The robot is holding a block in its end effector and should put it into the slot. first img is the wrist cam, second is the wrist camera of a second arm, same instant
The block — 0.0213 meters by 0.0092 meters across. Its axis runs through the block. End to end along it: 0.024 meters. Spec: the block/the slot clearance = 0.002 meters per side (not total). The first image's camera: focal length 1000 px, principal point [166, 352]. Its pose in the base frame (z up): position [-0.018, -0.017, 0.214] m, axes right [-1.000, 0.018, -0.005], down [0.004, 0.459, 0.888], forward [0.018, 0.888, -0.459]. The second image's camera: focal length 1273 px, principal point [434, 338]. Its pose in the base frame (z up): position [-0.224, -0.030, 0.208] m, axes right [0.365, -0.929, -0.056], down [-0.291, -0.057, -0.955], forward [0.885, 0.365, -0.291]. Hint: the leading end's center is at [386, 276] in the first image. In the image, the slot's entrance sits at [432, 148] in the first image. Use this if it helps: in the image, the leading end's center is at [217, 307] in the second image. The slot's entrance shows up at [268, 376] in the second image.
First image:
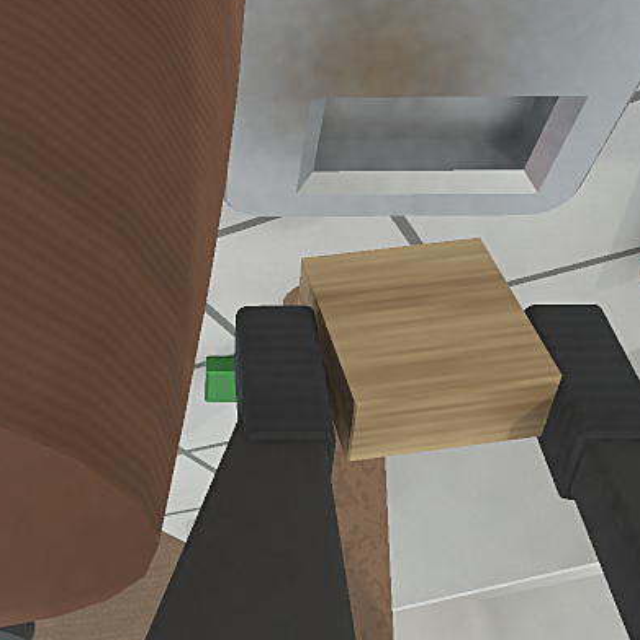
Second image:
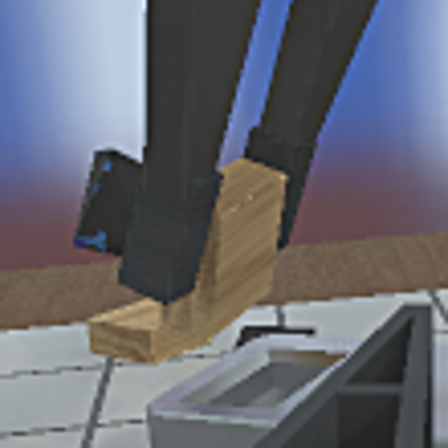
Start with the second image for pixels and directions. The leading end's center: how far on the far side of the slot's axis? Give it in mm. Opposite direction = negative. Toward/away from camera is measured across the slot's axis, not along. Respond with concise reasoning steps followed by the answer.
The second image: leading end at [217, 307], slot at [268, 376]
The first image: leading end at [386, 276], slot at [432, 148]
Let g be the gap along the axis, d the offset away from the second image's camera, and s the offset to the right in the second image
s ≈ -7.4 mm
In the second image it looks 12.6 mm out along the axis: 0.95 g + 0.31 d + 0.01 s = 12.6
In the first image it looks -7.3 mm across the axis (right is positive): -0.97 d - 0.24 s = -7.3
Solving: g = 10.3 mm, d = 9.4 mm
Answer: 9.4
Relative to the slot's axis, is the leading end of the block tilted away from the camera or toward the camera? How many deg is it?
away, 17 deg
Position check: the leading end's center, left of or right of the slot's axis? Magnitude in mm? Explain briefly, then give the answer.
Leading end at [217, 307], slot at [268, 376]
Gap along the axis ≈ 10.2 mm
Pushed straight in, it lands at [223, 364]
Its miss has a component of 43.5 px left
Scale that way ≈ 5.89 px/mm
Offset = 43.5 / 5.89 = 7.4 mm
Answer: left, 7.4 mm
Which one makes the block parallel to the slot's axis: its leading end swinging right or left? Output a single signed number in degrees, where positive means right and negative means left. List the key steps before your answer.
Leading end at [217, 307]
20 mm back along its center line: [229, 204]
If it were straight, that would be at [204, 193]
The difference has a component of 23.9 px right
At about 6.1 px/mm, that's 23.9 / 6.1 = 3.9 mm
Its tail end leans asin(3.9 / 20) = 11° that way, so its leading end points left
Answer: 11
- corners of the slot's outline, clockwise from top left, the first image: [327, 110], [563, 108], [526, 183], [314, 184]
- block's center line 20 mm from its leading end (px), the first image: [441, 396]
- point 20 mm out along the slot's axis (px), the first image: [454, 299]
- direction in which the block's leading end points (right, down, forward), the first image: [-0.13, -0.69, 0.71]
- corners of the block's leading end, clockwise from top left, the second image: [160, 324], [225, 275], [270, 292], [208, 343]
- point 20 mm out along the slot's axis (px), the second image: [256, 260]
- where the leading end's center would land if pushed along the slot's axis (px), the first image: [378, 206]
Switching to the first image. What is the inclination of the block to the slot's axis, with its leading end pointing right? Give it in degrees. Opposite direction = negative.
-13
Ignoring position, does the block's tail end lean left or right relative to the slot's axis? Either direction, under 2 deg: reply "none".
right
